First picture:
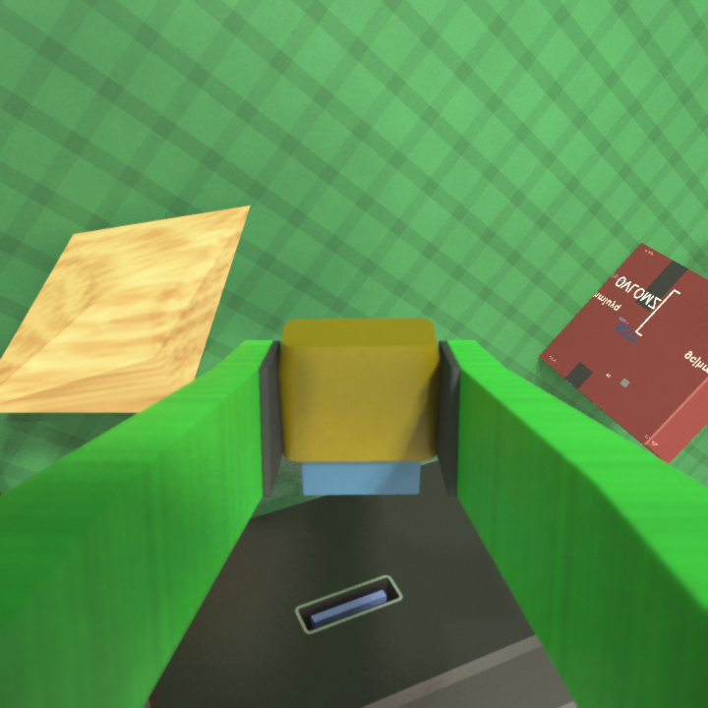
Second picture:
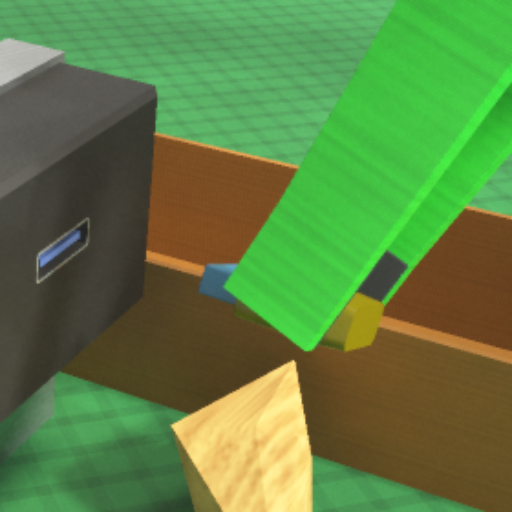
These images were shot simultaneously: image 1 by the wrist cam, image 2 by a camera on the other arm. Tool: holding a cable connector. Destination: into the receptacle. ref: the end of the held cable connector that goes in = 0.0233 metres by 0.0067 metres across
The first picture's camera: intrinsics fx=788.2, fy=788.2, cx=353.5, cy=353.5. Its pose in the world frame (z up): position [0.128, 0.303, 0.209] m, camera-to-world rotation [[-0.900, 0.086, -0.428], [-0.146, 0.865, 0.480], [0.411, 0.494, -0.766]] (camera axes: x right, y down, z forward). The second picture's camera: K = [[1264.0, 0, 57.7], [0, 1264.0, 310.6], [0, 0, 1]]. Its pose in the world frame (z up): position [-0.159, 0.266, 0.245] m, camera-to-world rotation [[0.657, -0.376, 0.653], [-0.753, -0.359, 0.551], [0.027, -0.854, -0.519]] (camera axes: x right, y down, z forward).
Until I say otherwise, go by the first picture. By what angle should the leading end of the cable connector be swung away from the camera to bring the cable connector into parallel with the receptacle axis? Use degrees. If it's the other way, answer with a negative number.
1
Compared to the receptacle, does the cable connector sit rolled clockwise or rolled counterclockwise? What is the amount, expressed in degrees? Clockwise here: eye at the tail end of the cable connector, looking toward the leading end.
Clockwise, 25°
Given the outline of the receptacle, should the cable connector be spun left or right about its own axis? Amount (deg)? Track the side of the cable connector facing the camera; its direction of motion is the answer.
Right, 25°
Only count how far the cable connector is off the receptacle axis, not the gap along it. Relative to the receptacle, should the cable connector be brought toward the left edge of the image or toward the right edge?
It should be brought toward the left edge.
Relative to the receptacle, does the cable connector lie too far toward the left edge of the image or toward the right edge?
It lies too far toward the right edge.
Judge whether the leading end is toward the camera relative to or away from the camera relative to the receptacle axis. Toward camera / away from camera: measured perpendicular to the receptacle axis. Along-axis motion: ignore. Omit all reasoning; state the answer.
Toward
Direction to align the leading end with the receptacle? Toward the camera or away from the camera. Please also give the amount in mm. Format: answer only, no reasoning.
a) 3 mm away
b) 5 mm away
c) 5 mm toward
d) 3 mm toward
b
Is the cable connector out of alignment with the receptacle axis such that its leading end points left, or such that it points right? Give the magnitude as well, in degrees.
Right, 1°
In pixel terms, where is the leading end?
(360,484)
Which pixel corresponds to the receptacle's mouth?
(349,603)
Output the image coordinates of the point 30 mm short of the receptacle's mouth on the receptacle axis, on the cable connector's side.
(348,511)
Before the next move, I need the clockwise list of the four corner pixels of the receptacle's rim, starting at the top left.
(297,609), (387,576), (400,597), (308,632)
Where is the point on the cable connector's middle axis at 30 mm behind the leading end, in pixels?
(359,358)
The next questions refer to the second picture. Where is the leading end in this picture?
(219,277)
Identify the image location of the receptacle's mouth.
(63,249)
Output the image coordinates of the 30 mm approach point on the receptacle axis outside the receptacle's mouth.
(170,283)
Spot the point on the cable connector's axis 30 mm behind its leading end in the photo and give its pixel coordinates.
(341,318)
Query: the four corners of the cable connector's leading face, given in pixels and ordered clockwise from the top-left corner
(205,264), (239,263), (231,290), (197,292)
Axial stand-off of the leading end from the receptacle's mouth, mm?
42 mm
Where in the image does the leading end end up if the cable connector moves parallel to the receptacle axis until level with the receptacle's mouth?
(63,229)
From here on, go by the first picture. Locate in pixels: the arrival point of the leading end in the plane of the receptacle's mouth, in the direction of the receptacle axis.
(360,621)
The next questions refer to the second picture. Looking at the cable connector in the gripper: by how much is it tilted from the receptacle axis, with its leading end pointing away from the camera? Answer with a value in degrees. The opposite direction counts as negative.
-1
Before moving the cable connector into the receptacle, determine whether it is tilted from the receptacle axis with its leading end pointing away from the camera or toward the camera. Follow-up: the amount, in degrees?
Toward, 1°
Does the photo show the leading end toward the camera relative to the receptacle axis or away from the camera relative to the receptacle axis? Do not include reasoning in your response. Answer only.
Toward
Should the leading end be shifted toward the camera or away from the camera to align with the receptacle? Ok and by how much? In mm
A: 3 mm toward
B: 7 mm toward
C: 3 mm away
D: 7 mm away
C
